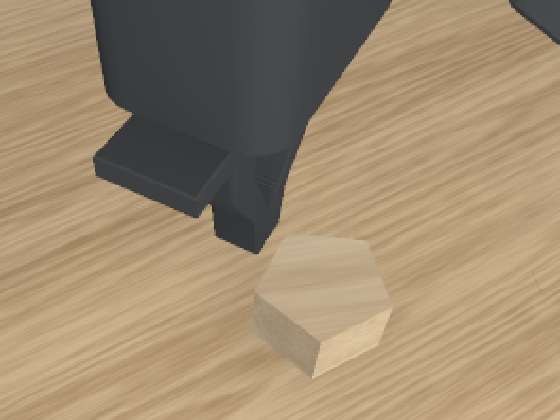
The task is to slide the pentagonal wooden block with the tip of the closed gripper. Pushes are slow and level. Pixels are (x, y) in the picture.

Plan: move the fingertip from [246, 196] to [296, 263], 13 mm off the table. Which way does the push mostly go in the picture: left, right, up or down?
down

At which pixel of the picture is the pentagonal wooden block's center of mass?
[319, 302]

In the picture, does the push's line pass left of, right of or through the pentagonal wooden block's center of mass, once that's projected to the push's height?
Through it

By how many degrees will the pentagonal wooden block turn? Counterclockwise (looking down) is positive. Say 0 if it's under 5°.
0
